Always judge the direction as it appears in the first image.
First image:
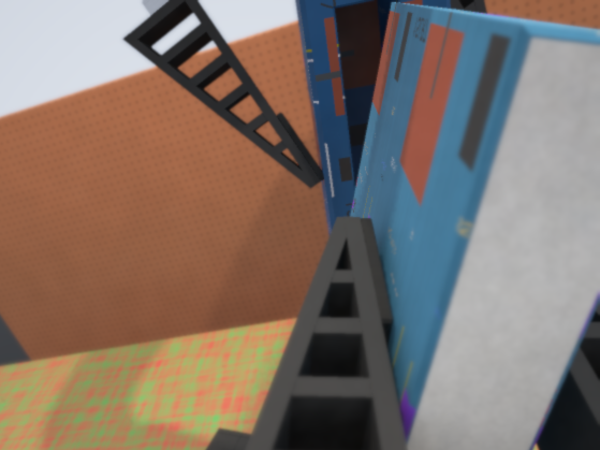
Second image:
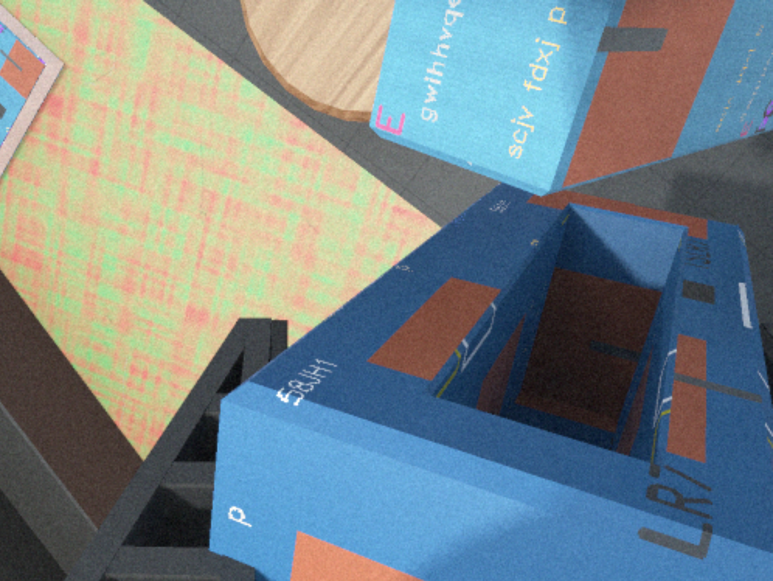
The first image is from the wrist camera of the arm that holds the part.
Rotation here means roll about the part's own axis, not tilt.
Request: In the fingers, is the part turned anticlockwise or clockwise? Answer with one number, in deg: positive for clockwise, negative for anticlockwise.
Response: 6

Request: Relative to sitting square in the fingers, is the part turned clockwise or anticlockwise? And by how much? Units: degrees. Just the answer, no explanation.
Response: Clockwise, 6°
